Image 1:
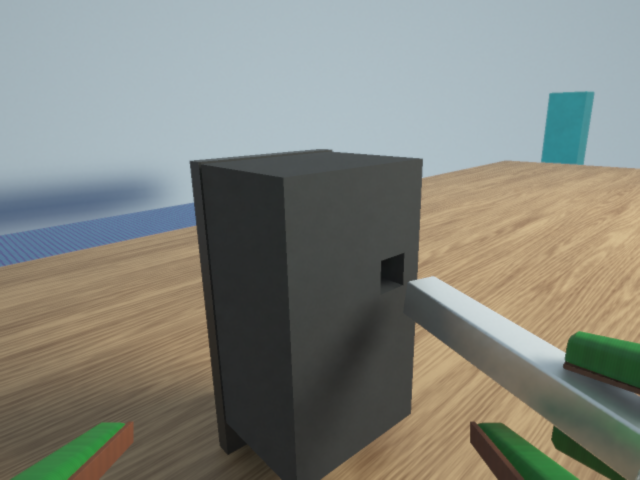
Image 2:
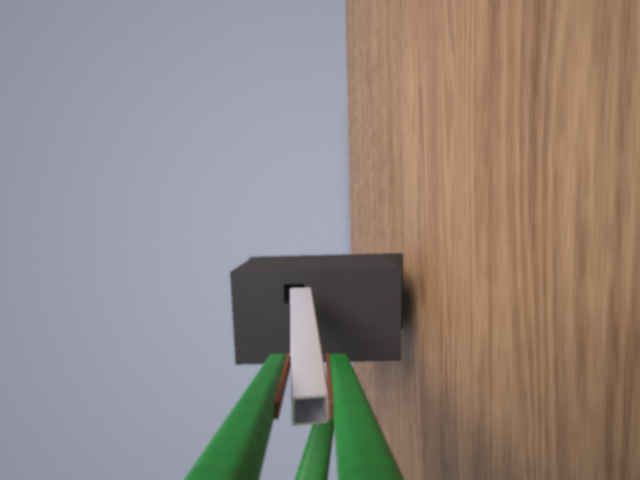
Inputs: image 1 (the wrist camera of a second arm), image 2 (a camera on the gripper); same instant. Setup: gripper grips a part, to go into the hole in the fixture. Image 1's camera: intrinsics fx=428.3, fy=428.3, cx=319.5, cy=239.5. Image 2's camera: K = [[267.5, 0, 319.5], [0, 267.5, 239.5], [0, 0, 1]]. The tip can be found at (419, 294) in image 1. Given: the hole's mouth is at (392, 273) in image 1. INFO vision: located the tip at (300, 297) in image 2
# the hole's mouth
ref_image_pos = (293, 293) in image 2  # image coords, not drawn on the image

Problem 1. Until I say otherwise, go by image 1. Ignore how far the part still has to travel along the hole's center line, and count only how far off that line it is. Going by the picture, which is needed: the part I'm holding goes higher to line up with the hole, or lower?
higher
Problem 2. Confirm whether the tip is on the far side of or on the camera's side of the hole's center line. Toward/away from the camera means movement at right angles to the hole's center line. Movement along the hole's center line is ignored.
Far side
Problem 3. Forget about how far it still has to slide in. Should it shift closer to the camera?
Yes
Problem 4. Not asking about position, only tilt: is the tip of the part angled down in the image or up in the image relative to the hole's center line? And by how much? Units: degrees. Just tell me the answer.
11 degrees up
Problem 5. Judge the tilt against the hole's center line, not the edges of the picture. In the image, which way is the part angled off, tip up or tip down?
Tip up
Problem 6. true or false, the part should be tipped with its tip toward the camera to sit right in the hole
true
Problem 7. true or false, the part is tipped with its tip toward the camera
false
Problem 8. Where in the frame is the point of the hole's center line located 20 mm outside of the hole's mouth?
(453, 293)
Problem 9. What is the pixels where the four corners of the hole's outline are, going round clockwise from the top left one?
(380, 260), (404, 252), (403, 285), (380, 294)
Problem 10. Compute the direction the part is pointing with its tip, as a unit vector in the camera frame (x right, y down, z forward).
[-0.48, -0.34, 0.81]
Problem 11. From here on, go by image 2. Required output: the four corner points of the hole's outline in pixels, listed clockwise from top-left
(283, 284), (303, 283), (304, 303), (284, 303)
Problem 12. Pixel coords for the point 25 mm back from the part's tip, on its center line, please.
(303, 329)
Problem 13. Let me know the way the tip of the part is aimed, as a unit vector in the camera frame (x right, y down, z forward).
[-0.11, -0.30, 0.95]
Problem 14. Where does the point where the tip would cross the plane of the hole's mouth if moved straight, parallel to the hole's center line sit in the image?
(302, 291)
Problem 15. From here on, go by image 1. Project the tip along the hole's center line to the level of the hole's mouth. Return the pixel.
(394, 285)
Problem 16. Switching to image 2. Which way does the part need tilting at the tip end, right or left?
Right
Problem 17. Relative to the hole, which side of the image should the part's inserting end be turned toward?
Right
